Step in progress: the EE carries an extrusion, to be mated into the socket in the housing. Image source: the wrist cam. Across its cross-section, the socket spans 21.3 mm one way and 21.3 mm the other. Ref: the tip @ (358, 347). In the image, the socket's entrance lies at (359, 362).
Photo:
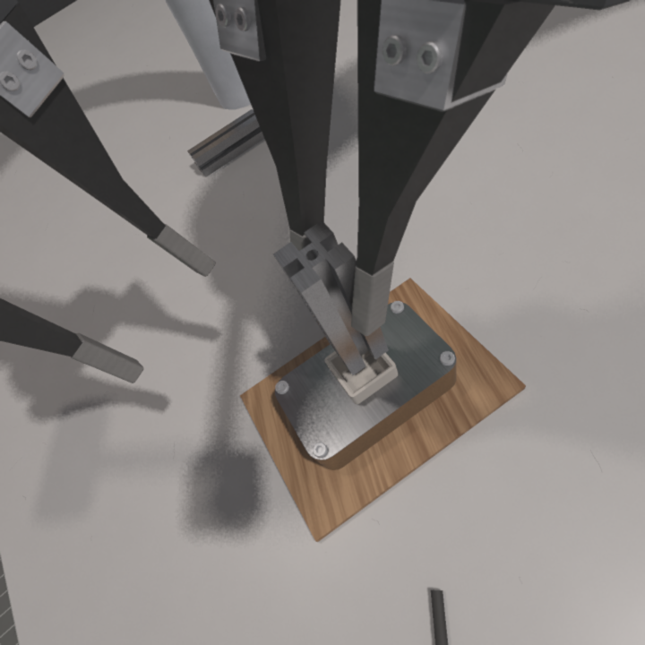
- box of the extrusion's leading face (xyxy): [330, 320, 388, 375]
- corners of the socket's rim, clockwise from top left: (329, 359), (364, 335), (389, 365), (353, 391)
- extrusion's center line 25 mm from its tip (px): (346, 322)
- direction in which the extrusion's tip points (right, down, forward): [0.28, 0.46, 0.84]
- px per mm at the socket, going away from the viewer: 1.8
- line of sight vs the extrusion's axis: 27°
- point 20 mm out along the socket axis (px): (350, 343)
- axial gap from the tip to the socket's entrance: 11.6 mm
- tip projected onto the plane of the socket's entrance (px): (363, 358)

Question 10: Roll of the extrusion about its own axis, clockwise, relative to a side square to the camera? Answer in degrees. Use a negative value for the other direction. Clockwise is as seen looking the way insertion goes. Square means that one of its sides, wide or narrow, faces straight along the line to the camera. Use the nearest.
-10

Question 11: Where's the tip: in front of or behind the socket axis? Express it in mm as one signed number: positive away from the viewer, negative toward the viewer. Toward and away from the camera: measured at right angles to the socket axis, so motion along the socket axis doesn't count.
+1.2

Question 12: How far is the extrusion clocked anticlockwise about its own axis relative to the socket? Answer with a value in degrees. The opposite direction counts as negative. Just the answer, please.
-1

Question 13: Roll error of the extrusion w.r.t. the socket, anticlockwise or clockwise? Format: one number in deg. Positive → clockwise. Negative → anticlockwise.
+1

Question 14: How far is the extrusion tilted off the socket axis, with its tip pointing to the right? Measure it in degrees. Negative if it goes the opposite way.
+2

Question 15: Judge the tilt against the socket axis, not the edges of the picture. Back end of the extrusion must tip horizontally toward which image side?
Right

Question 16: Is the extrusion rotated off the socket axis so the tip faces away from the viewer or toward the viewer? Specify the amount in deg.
3° away

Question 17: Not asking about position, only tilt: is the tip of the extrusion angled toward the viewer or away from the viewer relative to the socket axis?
away

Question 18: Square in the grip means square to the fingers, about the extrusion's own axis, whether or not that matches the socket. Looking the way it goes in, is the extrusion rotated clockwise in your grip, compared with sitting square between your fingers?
Yes
